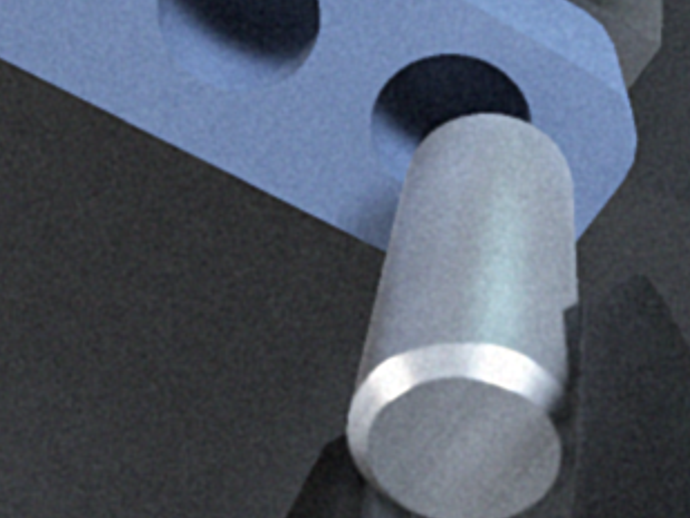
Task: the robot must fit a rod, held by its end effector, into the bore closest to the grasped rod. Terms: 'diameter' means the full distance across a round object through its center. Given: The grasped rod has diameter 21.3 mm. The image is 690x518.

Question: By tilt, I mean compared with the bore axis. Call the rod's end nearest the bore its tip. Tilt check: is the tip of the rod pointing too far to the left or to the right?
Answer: right

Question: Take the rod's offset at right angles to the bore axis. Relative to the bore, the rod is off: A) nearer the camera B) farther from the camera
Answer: B

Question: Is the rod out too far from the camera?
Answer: Yes

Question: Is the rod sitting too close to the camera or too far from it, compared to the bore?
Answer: Too far

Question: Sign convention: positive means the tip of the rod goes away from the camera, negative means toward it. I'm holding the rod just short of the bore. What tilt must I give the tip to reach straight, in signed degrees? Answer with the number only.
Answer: -2

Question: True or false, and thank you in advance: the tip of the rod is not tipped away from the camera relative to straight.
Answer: False

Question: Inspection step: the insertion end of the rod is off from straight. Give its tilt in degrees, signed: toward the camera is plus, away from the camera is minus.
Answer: -2°

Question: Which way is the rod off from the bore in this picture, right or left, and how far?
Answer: Right, 5.2 mm
